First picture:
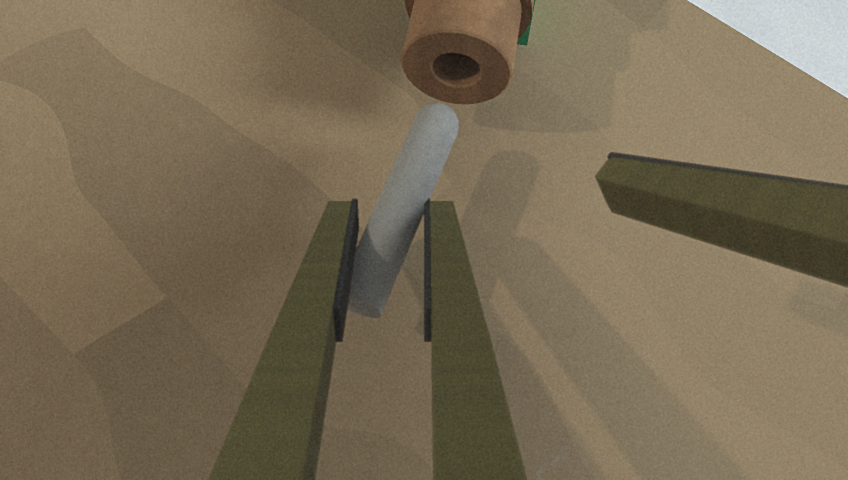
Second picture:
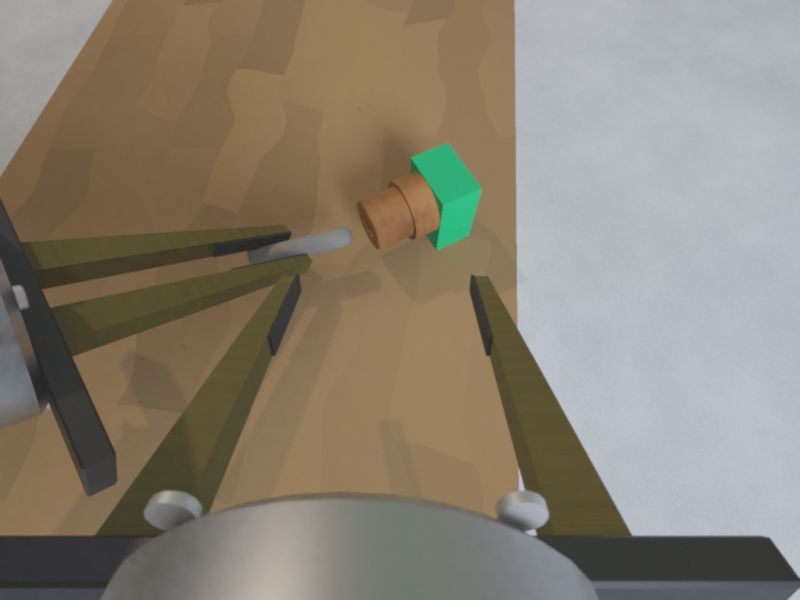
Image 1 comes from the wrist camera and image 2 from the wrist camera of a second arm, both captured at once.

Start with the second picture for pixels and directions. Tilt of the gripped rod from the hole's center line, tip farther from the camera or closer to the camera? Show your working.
If it were straight, the gripped rod would be seen about 81° from end-on
It's seen about 89° from end-on
Its tail end leans 89 - 81 = 8° farther from the camera, so its tip points closer to the camera
Answer: closer
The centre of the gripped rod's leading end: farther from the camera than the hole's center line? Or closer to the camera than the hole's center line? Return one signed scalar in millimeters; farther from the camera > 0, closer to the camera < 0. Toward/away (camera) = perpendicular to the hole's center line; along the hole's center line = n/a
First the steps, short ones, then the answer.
The second picture: tip at [352, 234], hole at [367, 226]
The first picture: tip at [443, 108], hole at [456, 70]
Let g be the gap along the axis, d the offset away from the second picture's camera, and s the offset downward in the second picture
s ≈ 0.6 mm
In the second picture it looks 6.9 mm out along the axis: 0.98 g + 0.19 d = 6.9
In the first picture it looks -0.9 mm across the axis (right is positive): -0.47 d + 0.89 s = -0.9
Solving: g = 6.4 mm, d = 3.1 mm
Answer: 3.1
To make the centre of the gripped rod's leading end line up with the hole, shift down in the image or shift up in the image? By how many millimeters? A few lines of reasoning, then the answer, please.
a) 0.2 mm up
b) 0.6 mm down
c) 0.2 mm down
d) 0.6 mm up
Tip at [352, 234], hole at [367, 226]
Gap along the axis ≈ 6.4 mm
Pushed straight in, it lands at [366, 228]
Its miss has a component of 1.6 px down in the image
Scale that way ≈ 2.61 px/mm
Offset = 1.6 / 2.61 = 0.6 mm
Answer: d
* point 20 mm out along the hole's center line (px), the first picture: [438, 164]
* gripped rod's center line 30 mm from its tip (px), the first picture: [380, 252]
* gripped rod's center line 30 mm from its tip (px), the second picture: [276, 254]
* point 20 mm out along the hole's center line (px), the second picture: [319, 246]
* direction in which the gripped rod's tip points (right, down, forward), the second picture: [0.96, -0.27, 0.10]
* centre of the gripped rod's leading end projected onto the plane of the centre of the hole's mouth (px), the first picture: [449, 80]
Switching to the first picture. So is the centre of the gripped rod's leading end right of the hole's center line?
no
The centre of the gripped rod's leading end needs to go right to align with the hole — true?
yes
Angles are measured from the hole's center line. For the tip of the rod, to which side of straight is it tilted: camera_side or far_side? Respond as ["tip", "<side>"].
["tip", "camera_side"]
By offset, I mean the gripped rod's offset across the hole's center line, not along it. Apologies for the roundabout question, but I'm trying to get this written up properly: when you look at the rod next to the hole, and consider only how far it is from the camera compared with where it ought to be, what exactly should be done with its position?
Move it closer to the camera
